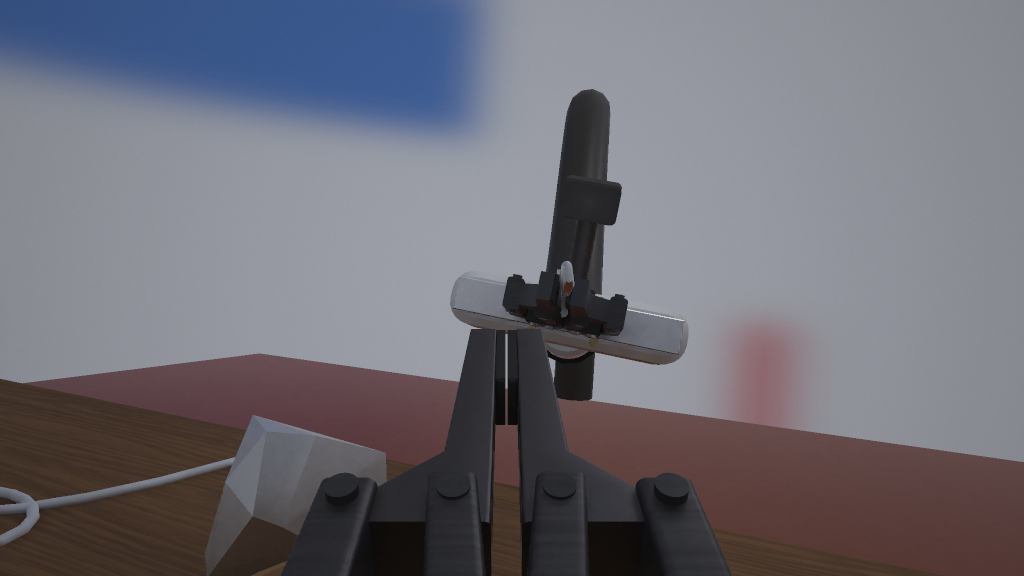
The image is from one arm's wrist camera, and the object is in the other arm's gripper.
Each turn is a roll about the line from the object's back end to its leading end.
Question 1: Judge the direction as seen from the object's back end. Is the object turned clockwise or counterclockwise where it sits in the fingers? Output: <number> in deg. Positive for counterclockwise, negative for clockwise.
-19
